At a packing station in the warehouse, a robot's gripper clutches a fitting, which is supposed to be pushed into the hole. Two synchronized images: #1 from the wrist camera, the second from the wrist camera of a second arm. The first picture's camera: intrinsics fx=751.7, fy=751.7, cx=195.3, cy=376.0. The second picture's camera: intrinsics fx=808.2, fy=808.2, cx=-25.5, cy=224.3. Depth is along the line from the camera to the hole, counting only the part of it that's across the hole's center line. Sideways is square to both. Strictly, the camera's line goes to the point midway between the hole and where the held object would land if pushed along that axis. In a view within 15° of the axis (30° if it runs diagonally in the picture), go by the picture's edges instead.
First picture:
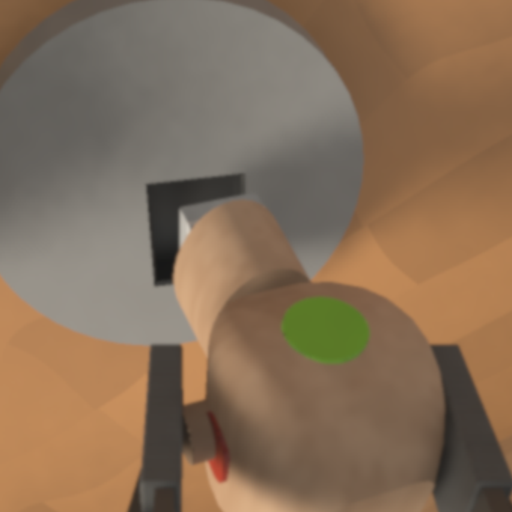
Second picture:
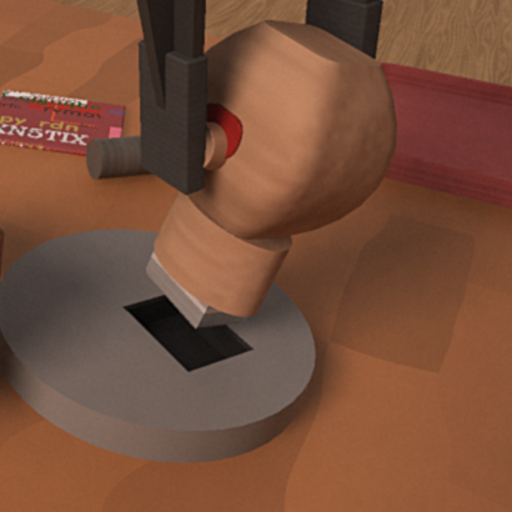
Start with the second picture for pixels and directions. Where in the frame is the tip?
(192, 297)
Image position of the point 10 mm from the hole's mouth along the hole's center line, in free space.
(193, 298)
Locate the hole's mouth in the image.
(186, 327)
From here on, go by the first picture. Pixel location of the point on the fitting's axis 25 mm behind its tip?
(257, 320)
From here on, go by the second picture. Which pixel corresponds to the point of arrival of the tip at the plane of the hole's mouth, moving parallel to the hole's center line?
(187, 319)
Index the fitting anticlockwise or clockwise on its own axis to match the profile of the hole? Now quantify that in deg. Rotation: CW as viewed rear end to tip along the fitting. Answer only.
Anticlockwise, 1.8 degrees
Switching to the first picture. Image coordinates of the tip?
(214, 241)
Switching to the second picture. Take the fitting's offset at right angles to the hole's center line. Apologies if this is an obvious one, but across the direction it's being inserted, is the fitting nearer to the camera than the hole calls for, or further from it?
further
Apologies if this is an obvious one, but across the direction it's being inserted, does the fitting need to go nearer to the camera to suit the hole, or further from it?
nearer
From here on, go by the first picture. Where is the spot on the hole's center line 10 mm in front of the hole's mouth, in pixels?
(204, 259)
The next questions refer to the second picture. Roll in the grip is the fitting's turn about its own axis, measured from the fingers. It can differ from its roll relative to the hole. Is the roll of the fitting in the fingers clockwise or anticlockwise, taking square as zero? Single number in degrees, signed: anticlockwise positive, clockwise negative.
-1.7
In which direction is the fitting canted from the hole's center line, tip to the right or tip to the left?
Left
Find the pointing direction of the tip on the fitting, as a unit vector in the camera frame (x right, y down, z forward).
[-0.25, 0.82, 0.52]
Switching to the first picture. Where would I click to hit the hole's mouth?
(197, 233)
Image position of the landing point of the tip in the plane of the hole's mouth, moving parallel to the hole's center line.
(208, 221)
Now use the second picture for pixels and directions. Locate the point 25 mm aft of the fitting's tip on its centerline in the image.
(231, 222)
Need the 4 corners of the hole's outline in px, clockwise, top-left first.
(126, 307), (184, 290), (249, 348), (189, 369)
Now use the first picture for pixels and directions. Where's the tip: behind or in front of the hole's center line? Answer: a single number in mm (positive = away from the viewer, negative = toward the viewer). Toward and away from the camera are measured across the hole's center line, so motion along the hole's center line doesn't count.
-2.1
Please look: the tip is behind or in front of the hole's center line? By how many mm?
In front, 2.1 mm
